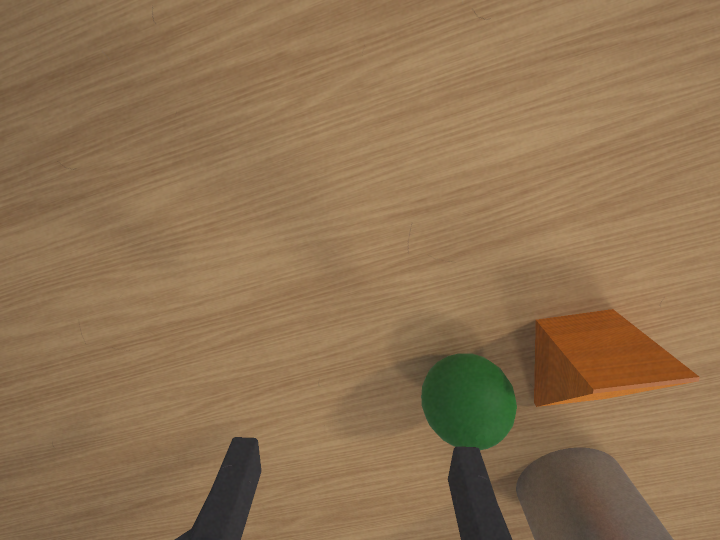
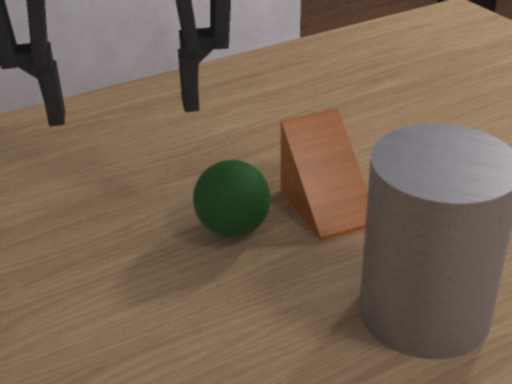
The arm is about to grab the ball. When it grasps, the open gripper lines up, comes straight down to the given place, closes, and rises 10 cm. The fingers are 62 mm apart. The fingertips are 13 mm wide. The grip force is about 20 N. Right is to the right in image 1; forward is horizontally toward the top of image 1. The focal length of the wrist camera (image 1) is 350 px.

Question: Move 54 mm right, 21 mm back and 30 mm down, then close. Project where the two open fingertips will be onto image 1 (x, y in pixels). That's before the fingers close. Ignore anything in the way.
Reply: (410, 429) and (556, 435)

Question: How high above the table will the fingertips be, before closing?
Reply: 41 mm

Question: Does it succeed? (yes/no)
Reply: no
